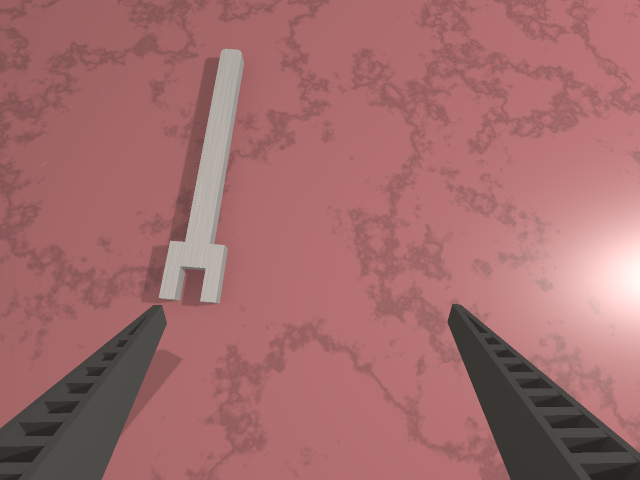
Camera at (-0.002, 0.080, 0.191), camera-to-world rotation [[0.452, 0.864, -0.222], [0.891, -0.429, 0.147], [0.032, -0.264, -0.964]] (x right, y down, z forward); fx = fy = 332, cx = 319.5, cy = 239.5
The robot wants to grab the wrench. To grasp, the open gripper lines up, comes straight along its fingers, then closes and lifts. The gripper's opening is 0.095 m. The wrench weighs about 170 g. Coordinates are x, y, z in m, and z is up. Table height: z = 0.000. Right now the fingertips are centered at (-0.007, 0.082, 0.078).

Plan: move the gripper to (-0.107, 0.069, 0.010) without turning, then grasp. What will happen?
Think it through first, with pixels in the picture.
Open fingertips: (133, 175) and (295, 176)
Their height above the table: 0.010 m
Way in: clear.
The fingers overlap it by 0.002 m from their tips.
Width at the pads: 0.013 m
Once gripped, the pads press on it about 5° from head-on.
Weight: about 170 g
Center of mass: (211, 175)
The pads can hold that.
Answer: It's held firmly, and lifts cleanly.
